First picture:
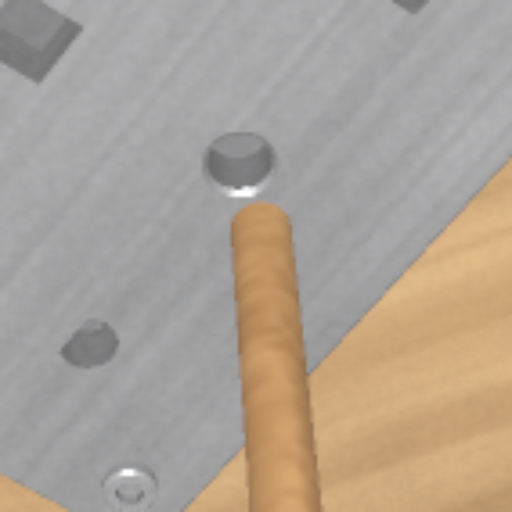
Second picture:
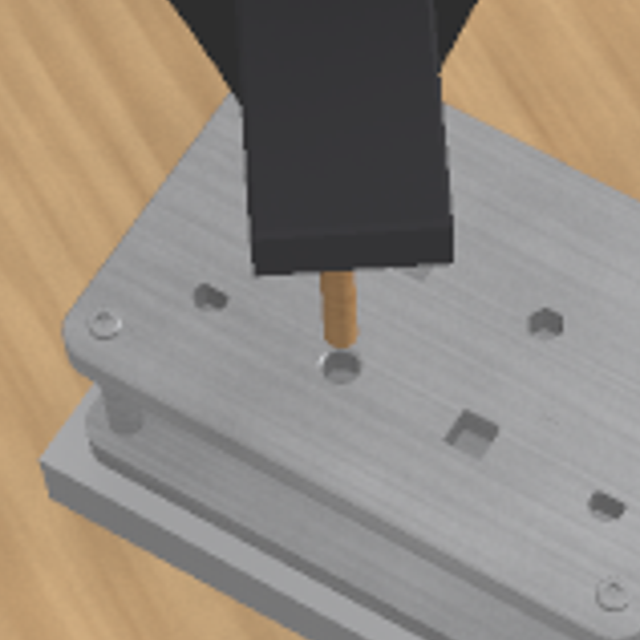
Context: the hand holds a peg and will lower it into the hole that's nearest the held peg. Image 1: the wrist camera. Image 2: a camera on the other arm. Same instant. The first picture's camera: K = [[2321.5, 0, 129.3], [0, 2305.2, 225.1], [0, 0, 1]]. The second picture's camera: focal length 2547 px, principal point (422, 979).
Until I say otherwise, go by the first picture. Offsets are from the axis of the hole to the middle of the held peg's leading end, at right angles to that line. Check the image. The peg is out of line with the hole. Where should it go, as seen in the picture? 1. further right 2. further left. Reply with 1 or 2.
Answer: 2

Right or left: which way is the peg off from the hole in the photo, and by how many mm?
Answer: Right, 1.1 mm
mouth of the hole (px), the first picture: (240, 164)
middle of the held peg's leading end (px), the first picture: (260, 225)
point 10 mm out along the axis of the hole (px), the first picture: (245, 237)
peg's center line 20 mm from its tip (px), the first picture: (275, 393)
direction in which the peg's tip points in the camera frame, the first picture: [0.00, -0.54, 0.84]
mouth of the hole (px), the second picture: (340, 365)
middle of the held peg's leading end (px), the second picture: (340, 335)
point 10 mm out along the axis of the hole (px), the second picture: (337, 322)
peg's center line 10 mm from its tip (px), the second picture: (338, 291)
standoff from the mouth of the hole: 8.8 mm
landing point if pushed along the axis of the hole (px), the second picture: (343, 372)
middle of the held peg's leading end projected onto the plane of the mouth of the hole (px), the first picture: (254, 161)
